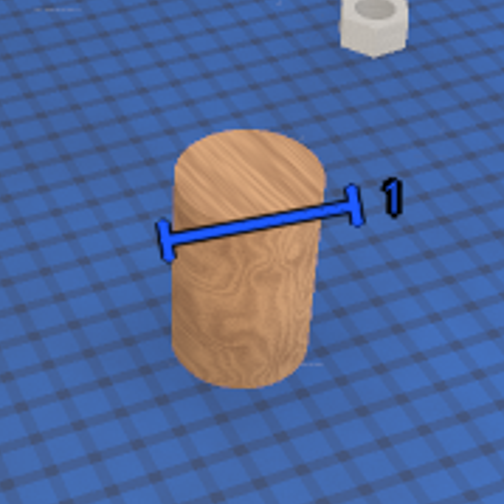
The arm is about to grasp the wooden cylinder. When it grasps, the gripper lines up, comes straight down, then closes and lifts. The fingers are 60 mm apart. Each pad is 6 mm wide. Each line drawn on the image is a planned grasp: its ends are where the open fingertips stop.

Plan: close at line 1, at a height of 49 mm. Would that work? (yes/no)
yes
